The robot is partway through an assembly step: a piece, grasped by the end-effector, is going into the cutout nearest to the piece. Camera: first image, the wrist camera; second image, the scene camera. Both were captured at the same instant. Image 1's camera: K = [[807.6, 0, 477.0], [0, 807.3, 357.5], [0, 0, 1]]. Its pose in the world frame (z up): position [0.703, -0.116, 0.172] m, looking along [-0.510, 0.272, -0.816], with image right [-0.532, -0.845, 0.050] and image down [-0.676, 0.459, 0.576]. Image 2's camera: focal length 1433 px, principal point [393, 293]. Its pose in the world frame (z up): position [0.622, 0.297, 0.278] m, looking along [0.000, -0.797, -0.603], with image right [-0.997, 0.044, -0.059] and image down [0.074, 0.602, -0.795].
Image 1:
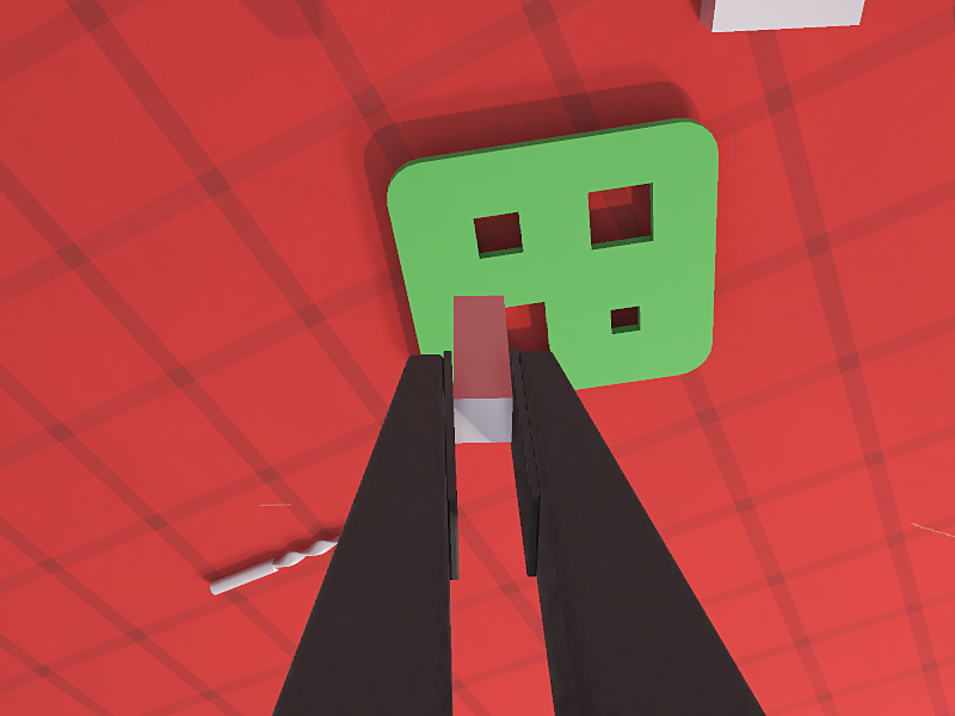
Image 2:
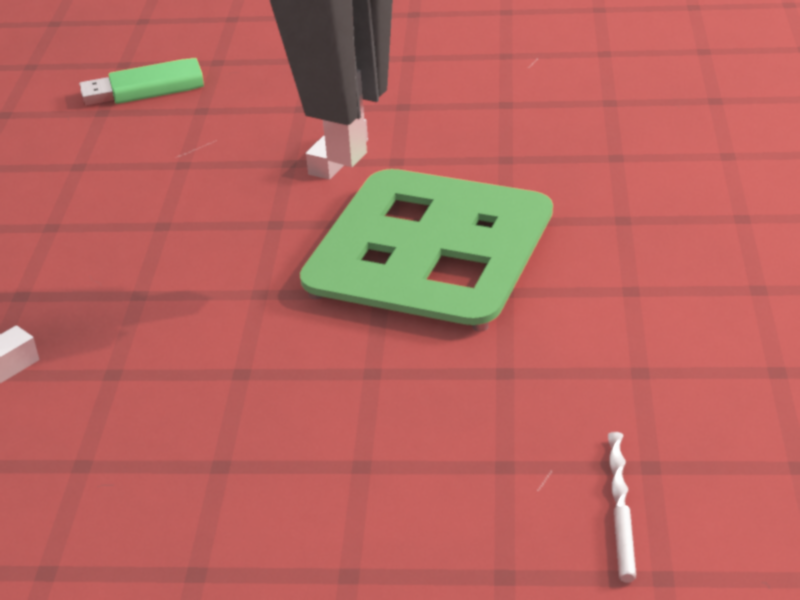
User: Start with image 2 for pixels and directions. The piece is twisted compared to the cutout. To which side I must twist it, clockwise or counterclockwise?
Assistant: Counterclockwise
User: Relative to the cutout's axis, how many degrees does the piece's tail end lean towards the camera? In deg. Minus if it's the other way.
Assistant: 2
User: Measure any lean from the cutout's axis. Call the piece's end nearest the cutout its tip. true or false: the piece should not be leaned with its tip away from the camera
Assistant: true
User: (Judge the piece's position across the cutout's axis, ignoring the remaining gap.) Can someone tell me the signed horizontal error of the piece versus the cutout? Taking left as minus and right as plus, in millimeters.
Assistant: -7 mm
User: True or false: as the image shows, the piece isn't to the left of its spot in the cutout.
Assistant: False
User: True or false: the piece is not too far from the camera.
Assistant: True
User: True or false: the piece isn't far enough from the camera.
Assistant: True
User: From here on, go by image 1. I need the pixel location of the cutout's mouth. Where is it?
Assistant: [498, 235]
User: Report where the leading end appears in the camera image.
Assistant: [478, 316]
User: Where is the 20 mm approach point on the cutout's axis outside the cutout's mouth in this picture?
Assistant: [505, 279]
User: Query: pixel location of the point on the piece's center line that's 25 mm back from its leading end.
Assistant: [482, 404]
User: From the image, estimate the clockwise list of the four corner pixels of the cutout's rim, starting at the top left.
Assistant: [473, 218], [518, 211], [523, 252], [479, 259]
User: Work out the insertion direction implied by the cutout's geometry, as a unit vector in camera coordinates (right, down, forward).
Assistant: [-0.05, -0.58, 0.82]
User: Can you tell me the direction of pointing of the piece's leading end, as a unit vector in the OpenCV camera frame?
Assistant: [-0.02, -0.60, 0.80]
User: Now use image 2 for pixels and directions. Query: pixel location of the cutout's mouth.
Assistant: [376, 253]
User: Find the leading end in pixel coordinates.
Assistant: [346, 156]
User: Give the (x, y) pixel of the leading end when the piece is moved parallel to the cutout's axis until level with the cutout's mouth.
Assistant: [356, 261]
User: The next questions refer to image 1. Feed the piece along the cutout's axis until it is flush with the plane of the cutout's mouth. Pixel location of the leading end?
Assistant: [469, 221]
